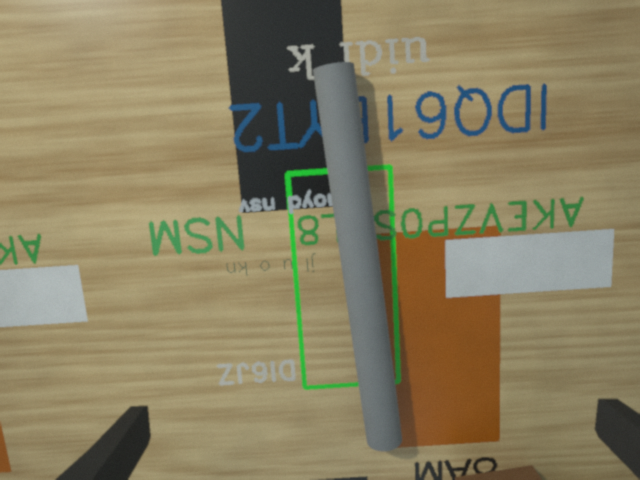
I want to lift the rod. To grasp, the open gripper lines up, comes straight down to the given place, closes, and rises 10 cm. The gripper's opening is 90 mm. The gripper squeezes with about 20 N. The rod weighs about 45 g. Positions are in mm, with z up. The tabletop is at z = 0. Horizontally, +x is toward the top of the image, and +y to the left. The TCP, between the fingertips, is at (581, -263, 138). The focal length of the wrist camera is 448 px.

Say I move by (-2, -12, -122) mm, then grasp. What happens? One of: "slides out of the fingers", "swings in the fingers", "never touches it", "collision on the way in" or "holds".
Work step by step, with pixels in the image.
Open fingertips: (272, 274) and (463, 271)
Their height above the table: 16 mm
Way in: clear.
The fingers overlap it by 3 mm from their tips.
They meet a corner or a slope.
That's too steep for friction to hold.
Answer: slides out of the fingers
